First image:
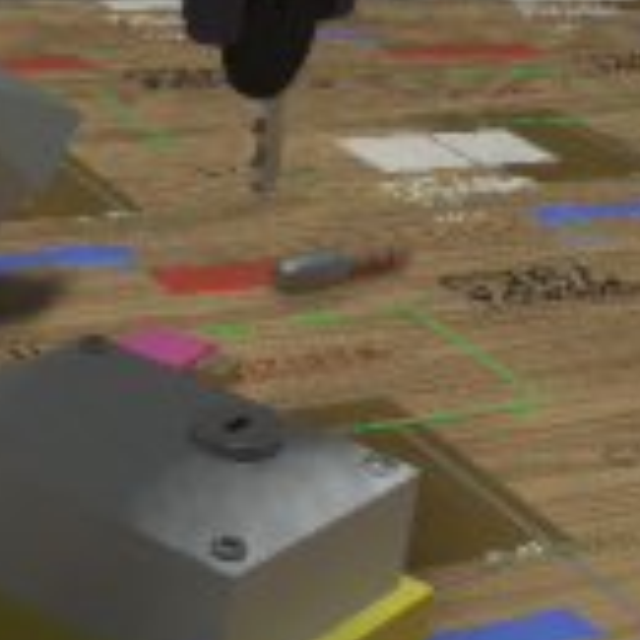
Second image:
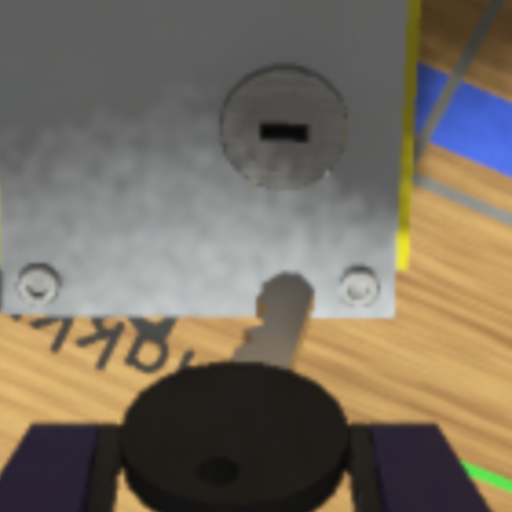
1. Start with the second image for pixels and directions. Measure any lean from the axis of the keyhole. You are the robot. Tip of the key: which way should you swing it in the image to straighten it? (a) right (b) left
b

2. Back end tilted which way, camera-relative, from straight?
Away from the camera.

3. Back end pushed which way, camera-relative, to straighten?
Toward the camera.
